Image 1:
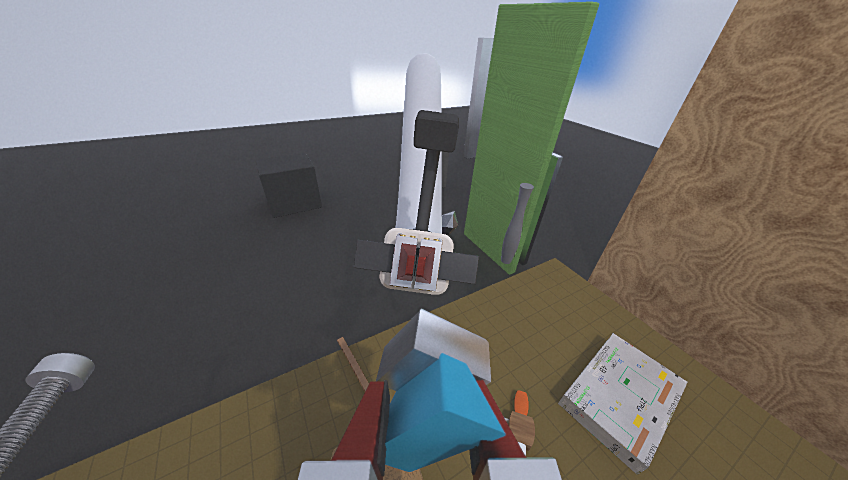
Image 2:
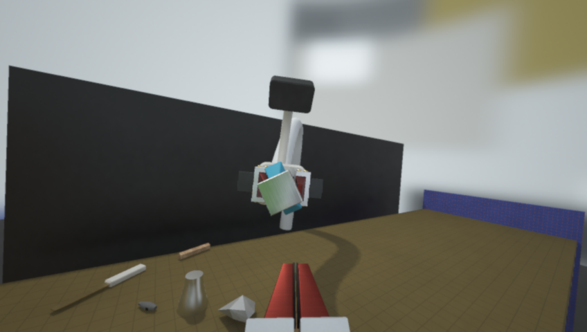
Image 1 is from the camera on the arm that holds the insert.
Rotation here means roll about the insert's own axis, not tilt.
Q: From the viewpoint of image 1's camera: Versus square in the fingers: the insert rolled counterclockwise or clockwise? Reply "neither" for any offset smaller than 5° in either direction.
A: clockwise
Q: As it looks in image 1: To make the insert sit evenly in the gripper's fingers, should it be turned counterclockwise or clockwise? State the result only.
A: counterclockwise
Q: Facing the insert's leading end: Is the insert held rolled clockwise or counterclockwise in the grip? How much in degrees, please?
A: counterclockwise, 30.5°
